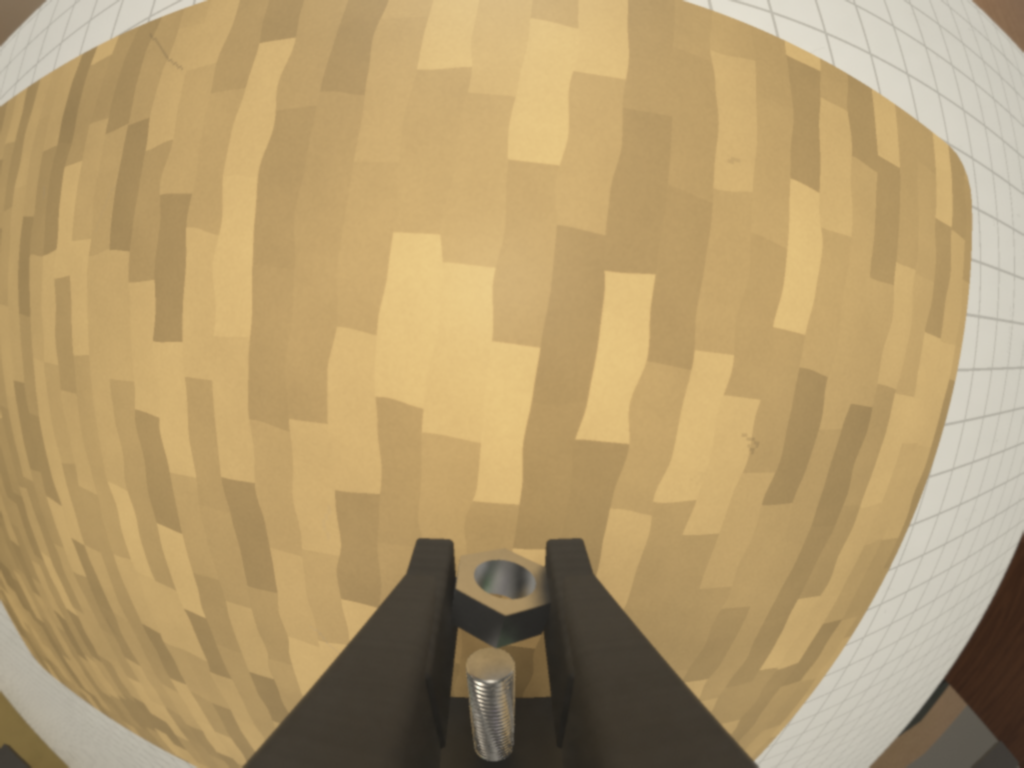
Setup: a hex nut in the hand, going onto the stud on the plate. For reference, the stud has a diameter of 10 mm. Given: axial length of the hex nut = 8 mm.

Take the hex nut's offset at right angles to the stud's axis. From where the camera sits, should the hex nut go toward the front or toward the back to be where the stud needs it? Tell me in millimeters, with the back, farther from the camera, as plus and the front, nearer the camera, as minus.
-1 mm

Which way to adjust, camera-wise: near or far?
Near.

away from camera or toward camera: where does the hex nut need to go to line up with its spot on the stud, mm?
toward camera, 1 mm

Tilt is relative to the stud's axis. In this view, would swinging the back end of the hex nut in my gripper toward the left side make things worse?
No

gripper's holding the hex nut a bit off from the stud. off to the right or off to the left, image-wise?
to the right
